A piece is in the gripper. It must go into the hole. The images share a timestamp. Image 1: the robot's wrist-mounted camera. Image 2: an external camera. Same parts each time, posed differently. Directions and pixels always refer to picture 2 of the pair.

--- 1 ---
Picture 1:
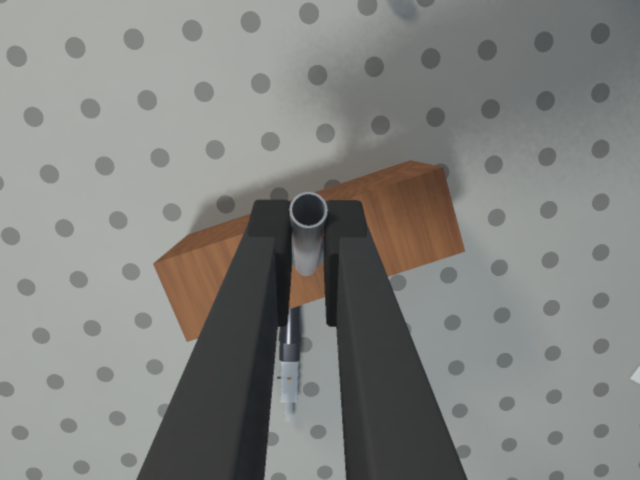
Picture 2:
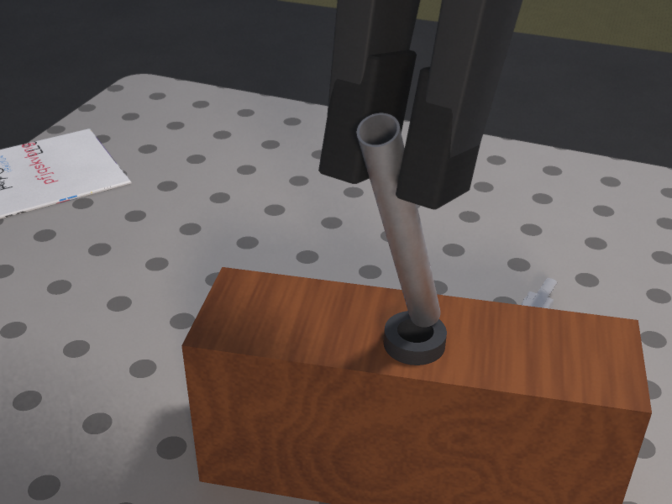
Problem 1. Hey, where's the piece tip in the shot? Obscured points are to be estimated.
(424, 313)
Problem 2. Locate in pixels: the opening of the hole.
(415, 330)

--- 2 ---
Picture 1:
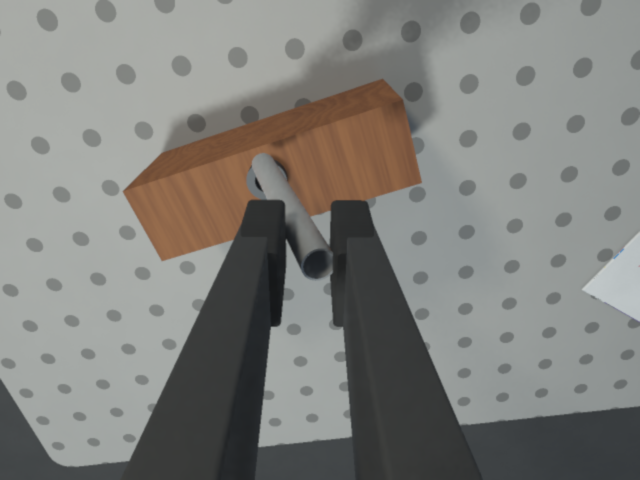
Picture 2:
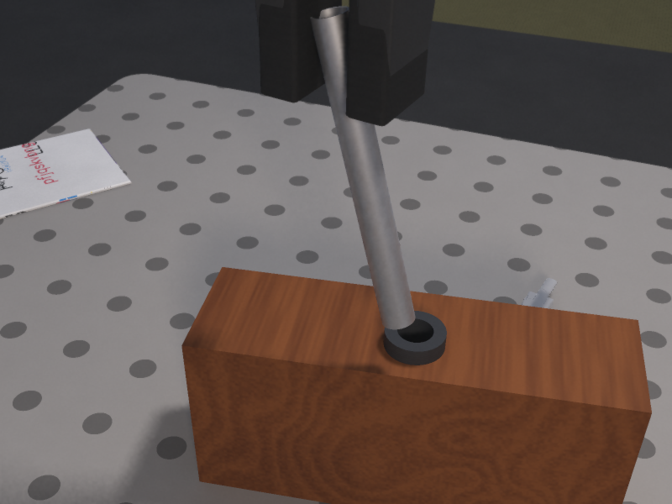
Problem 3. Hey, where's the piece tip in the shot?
(398, 319)
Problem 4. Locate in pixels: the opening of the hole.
(415, 330)

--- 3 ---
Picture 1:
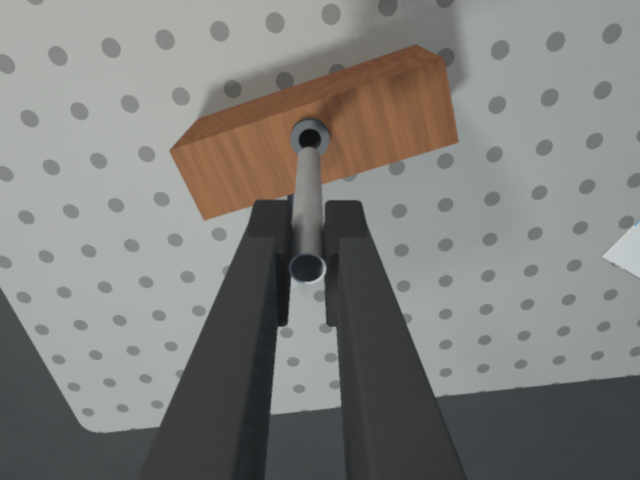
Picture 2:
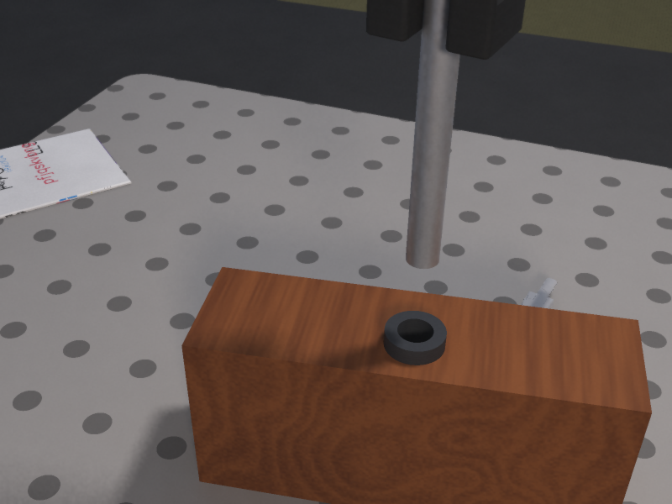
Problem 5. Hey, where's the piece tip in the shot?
(422, 258)
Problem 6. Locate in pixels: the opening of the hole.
(415, 330)

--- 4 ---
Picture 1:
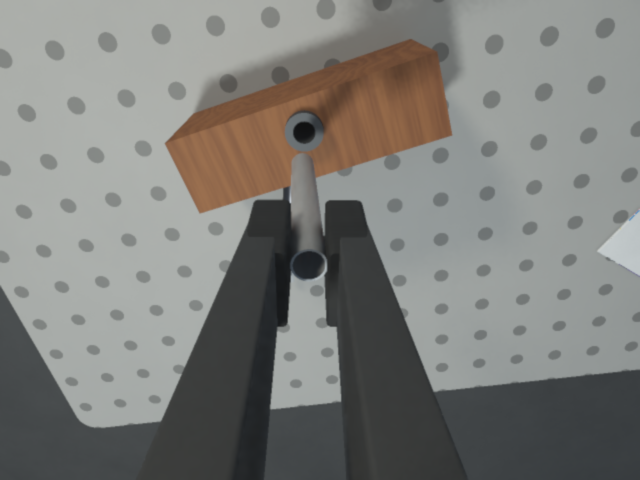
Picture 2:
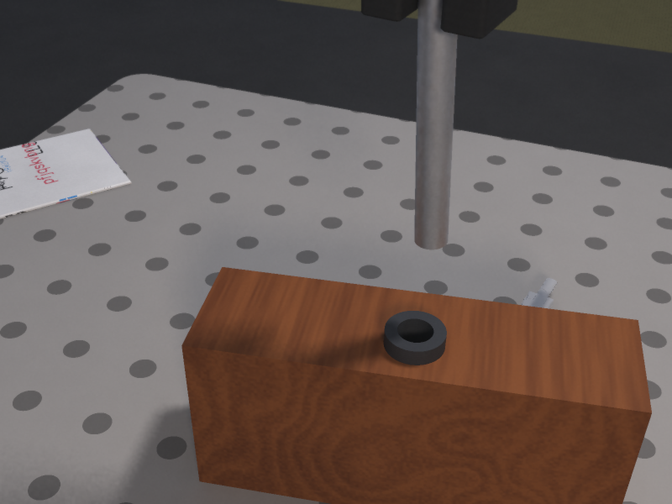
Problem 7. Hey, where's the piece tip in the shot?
(431, 239)
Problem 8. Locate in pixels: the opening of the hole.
(415, 330)
